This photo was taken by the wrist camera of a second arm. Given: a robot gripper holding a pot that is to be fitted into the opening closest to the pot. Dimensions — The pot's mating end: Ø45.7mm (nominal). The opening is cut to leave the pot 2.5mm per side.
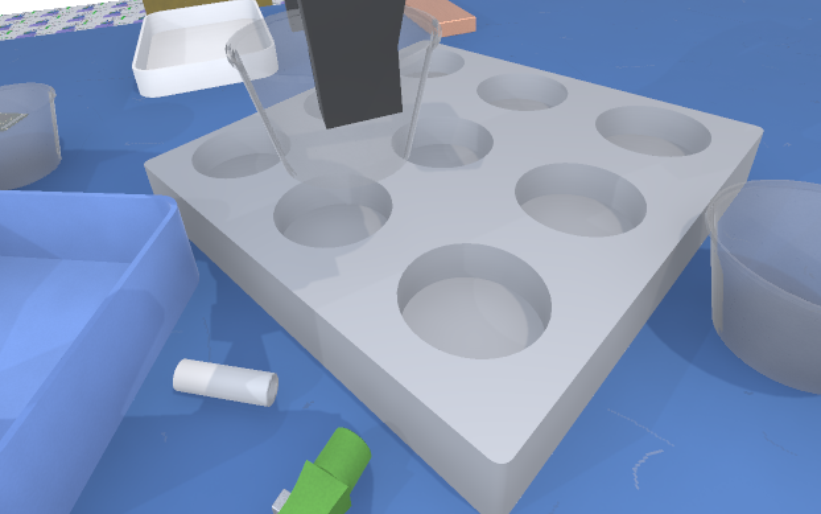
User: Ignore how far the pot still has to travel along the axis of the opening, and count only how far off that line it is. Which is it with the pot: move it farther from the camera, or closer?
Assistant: Move it farther from the camera, 20.5 mm.
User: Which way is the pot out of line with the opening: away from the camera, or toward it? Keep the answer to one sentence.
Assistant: It is out of line toward the camera.
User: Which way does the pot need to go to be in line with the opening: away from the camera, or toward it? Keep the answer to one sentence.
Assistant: It needs to go away from the camera.
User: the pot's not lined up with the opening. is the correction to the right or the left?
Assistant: to the left
